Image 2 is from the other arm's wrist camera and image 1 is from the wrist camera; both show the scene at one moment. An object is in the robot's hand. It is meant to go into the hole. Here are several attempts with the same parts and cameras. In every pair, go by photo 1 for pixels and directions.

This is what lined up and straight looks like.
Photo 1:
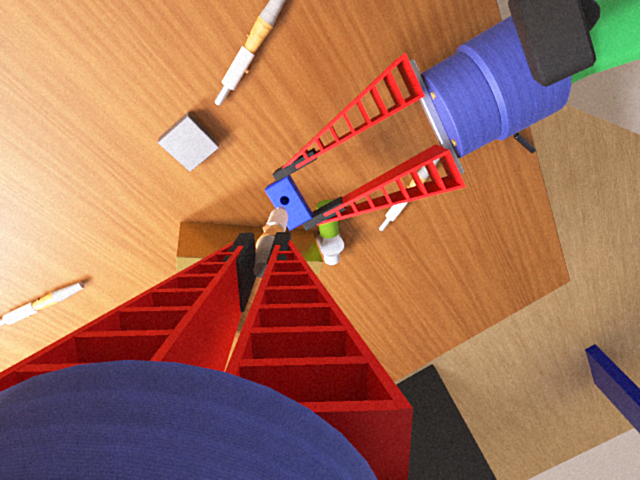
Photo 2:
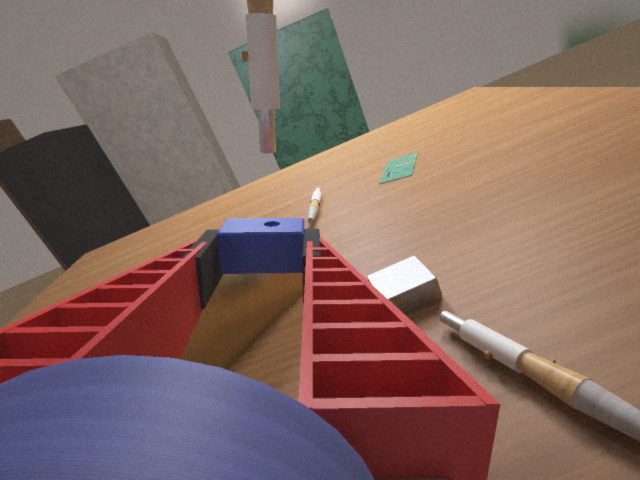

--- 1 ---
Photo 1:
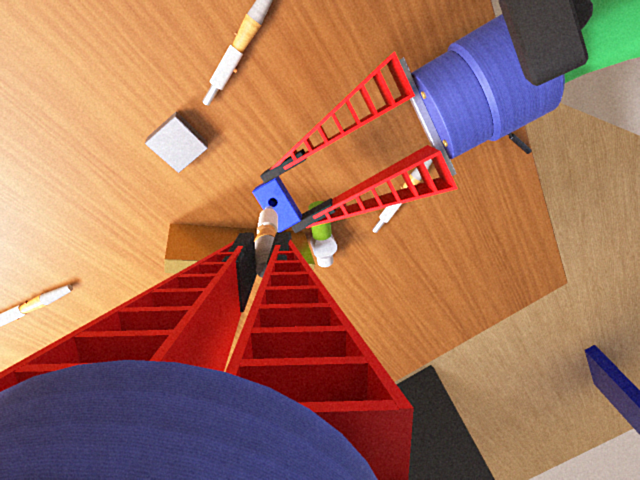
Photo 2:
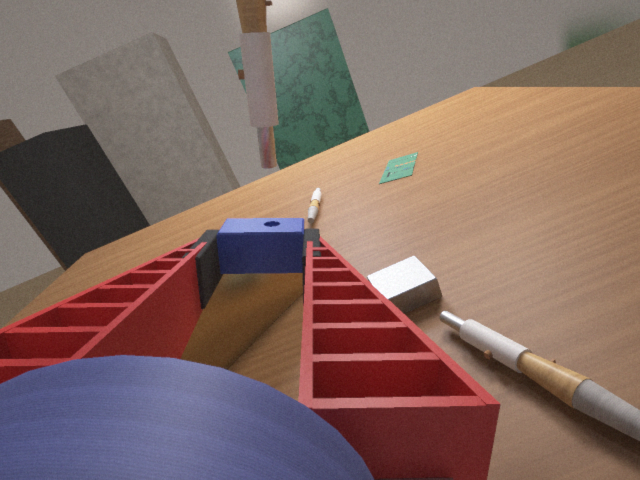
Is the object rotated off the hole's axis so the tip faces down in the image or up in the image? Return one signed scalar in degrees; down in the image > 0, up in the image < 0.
0
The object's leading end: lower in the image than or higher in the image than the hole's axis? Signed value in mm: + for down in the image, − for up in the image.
-0.2

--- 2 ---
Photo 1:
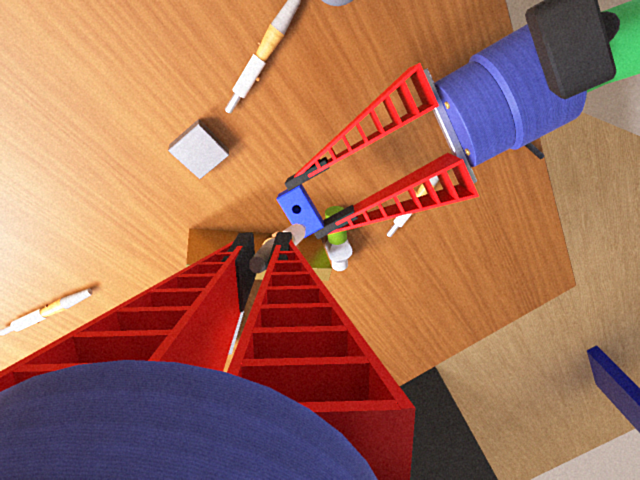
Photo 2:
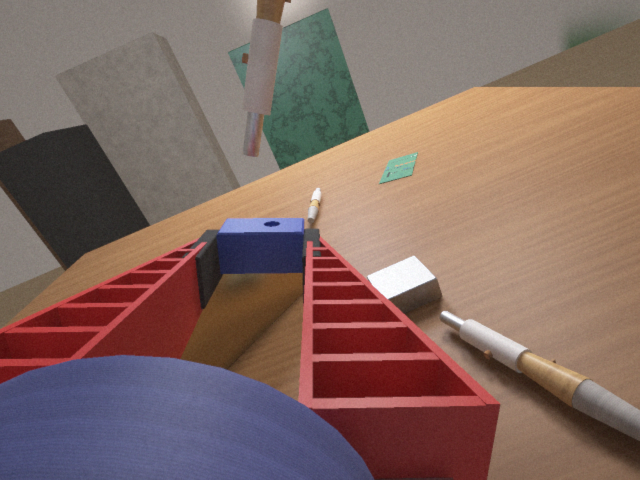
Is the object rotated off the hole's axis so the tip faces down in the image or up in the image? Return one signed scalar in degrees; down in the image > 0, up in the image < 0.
+8
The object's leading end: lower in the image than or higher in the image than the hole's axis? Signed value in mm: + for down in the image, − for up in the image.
+5.8

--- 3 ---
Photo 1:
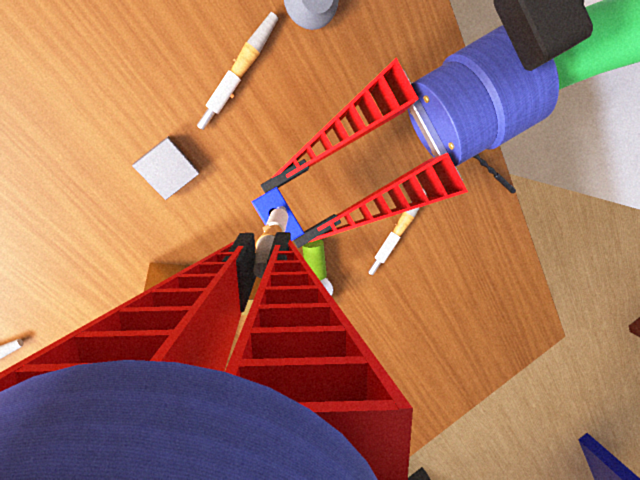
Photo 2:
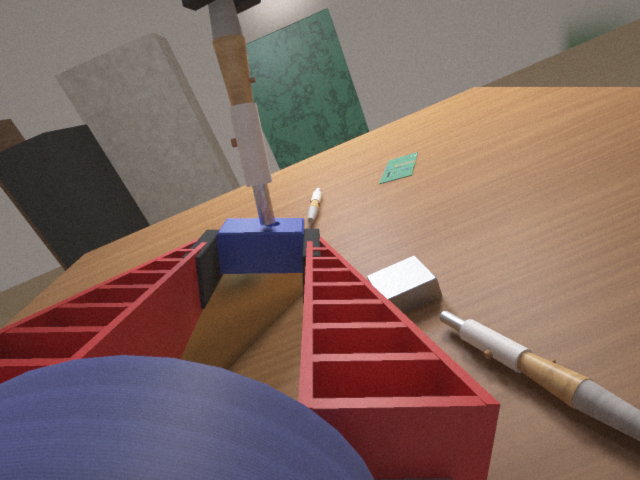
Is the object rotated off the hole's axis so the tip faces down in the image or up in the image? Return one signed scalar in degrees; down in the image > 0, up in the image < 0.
-15
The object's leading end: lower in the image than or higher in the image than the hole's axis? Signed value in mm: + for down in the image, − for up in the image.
-1.7

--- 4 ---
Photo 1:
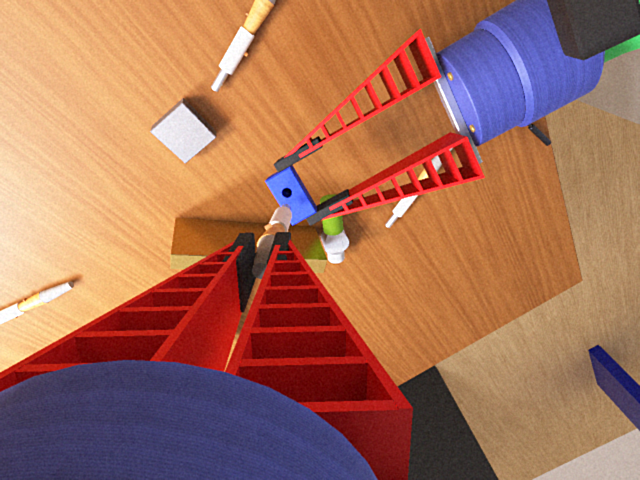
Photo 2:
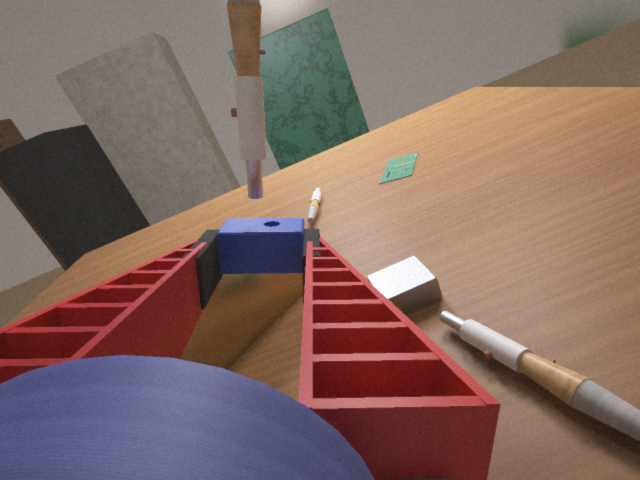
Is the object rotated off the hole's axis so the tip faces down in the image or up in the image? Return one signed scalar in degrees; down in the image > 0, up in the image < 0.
-1
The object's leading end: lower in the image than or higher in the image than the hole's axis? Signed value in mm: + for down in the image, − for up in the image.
+8.1

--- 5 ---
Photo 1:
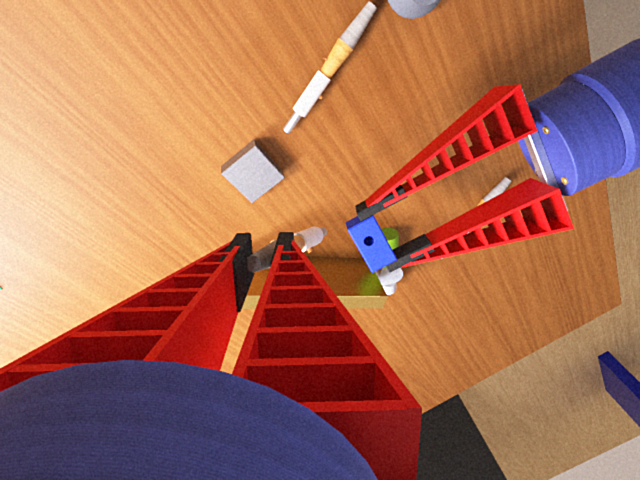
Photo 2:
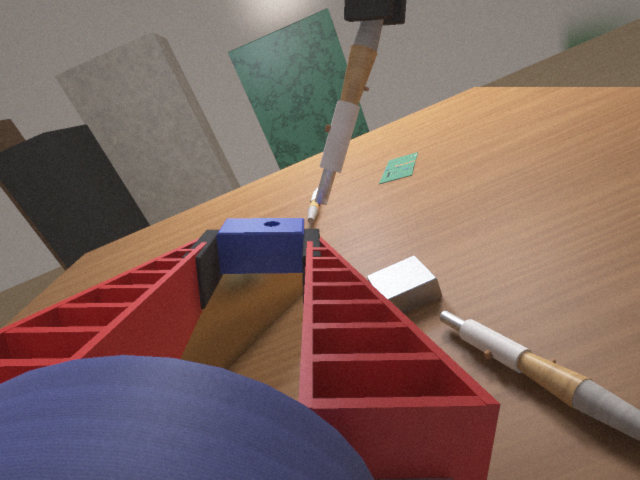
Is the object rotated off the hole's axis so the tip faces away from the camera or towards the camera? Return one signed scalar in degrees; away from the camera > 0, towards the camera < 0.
+14
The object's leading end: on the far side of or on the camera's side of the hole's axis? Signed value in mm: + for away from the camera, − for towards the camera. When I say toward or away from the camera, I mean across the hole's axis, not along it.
-15.4
